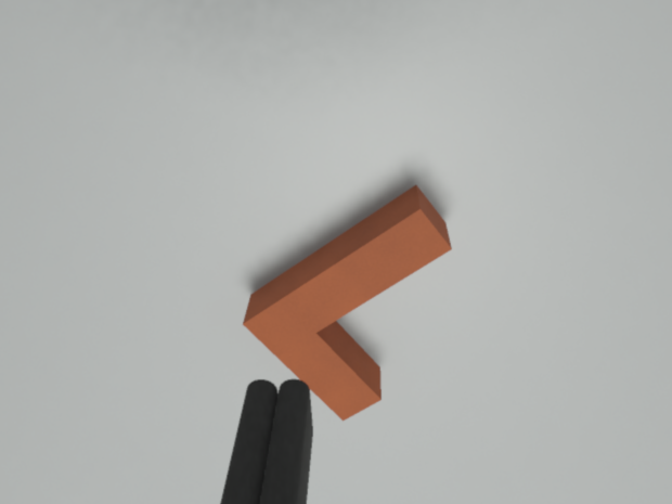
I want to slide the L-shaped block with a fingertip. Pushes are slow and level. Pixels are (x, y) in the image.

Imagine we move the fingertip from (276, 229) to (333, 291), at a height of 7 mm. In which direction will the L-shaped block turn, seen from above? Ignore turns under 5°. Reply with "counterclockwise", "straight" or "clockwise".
straight
